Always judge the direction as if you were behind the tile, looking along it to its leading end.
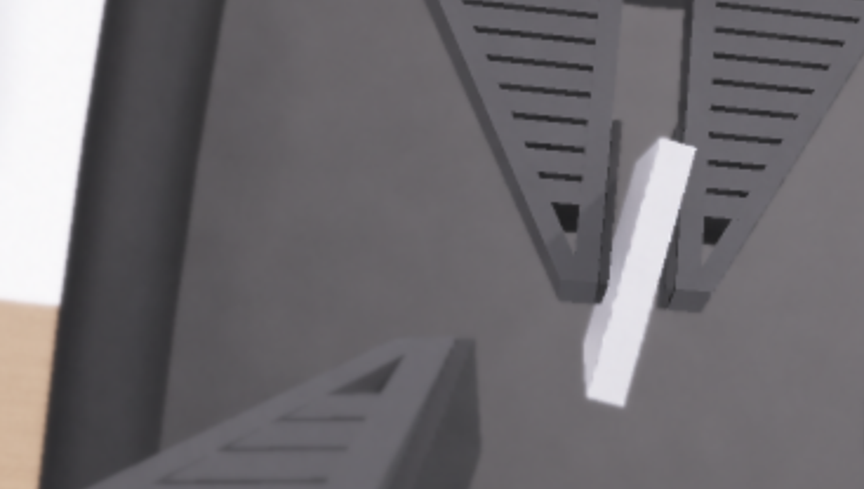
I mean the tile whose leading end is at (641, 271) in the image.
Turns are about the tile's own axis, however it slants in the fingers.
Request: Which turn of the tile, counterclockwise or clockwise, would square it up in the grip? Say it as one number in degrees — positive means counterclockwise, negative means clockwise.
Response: -10.5

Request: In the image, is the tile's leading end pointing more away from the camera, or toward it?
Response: toward
